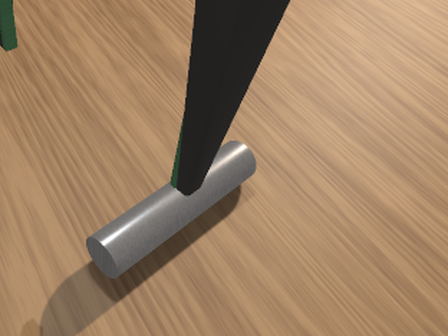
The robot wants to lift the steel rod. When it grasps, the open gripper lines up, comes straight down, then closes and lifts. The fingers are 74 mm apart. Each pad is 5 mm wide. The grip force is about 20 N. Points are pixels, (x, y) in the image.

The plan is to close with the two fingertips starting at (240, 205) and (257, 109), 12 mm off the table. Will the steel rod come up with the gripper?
No.
